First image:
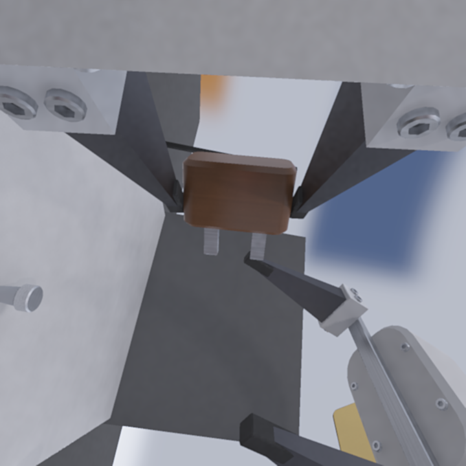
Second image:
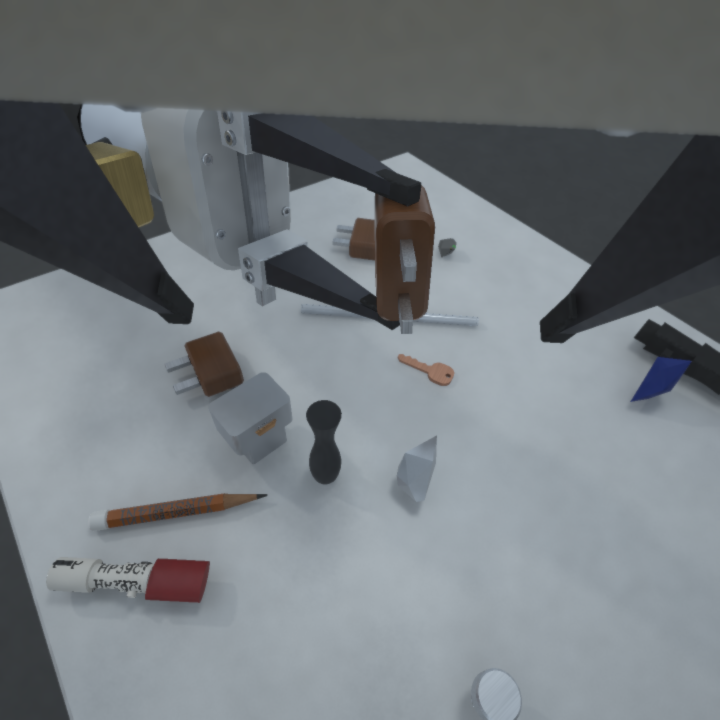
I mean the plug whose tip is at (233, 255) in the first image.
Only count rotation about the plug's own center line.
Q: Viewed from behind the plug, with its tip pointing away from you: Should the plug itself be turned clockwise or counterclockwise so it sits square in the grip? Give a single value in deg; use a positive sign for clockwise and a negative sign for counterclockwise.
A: -4.6
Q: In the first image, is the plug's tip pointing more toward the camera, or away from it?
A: away
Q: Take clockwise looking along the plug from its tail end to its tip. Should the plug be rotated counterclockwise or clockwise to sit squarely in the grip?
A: counterclockwise
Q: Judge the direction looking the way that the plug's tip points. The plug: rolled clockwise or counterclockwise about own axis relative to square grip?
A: clockwise
